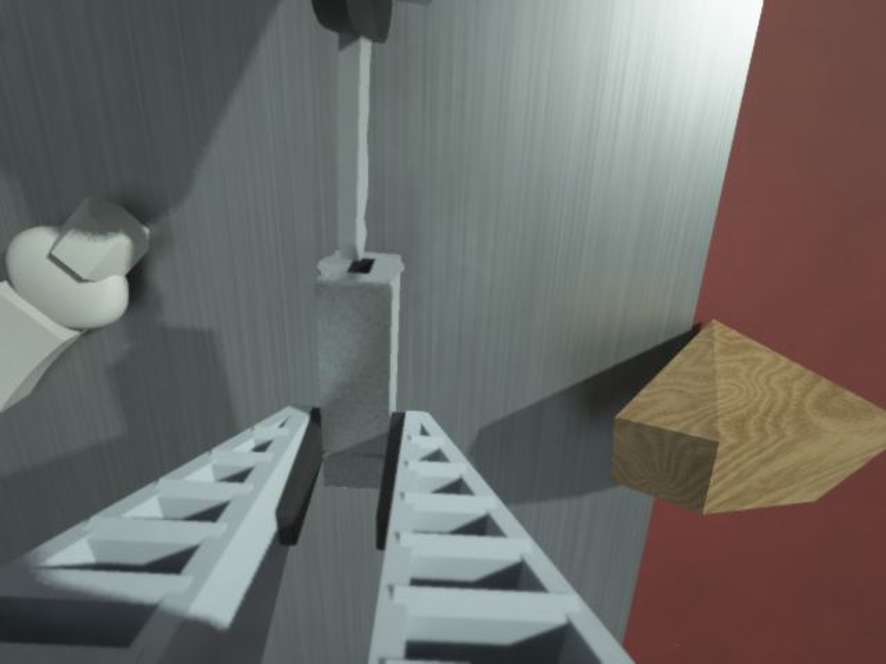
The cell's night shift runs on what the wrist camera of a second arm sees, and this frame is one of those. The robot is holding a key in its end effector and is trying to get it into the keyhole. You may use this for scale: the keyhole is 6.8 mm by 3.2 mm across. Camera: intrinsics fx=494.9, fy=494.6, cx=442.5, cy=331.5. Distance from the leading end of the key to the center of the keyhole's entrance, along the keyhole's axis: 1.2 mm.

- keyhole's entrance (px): x=361, y=265
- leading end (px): x=352, y=258
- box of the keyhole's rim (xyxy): [346, 257, 375, 274]
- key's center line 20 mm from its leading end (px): x=355, y=101
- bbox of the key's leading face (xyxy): [341, 255, 362, 261]
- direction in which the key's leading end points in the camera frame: [-0.10, 0.89, 0.44]
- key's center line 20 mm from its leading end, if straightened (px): x=350, y=101
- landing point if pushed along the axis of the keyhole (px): x=352, y=266
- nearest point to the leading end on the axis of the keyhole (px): x=361, y=257
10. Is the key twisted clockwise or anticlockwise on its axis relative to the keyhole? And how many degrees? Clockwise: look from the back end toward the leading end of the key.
clockwise, 5 deg
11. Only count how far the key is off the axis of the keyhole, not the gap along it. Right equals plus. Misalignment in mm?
-1.3 mm
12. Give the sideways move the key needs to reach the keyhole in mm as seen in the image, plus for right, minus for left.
+1.3 mm
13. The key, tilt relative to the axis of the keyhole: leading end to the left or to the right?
left
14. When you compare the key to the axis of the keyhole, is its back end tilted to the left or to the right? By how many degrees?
right, 2 deg
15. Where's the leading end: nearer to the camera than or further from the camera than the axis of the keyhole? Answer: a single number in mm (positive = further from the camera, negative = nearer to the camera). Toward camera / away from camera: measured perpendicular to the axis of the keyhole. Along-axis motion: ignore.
-0.3
